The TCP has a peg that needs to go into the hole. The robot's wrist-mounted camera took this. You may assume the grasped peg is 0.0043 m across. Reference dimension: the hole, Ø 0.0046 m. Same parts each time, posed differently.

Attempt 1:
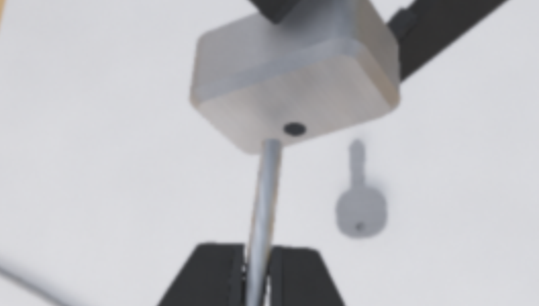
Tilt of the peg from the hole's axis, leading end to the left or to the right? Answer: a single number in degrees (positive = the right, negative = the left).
3

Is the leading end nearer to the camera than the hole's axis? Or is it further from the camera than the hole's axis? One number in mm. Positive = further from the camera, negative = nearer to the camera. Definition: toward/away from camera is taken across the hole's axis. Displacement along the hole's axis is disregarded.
0
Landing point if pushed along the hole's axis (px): (273, 128)

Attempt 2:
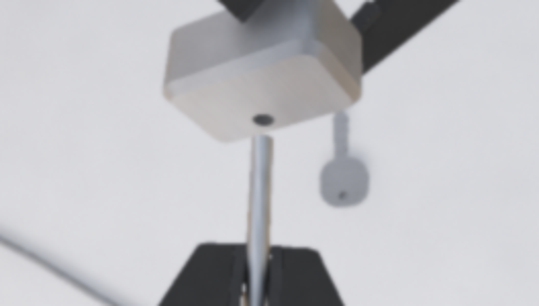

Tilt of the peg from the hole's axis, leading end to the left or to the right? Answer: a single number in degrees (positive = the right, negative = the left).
-1

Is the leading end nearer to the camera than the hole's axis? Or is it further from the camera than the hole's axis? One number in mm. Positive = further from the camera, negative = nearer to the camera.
-9
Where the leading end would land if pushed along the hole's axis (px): (265, 95)

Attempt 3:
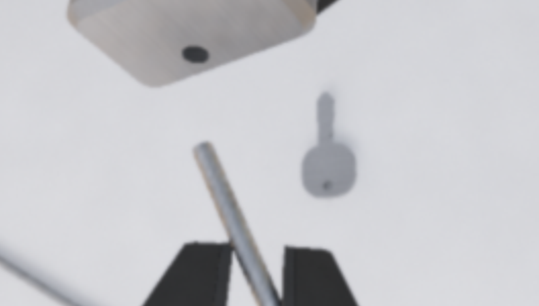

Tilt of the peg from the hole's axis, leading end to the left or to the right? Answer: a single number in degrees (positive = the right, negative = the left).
-25

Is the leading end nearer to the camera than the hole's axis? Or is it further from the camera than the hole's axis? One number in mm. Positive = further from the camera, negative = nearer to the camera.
22
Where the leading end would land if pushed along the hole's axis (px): (204, 129)
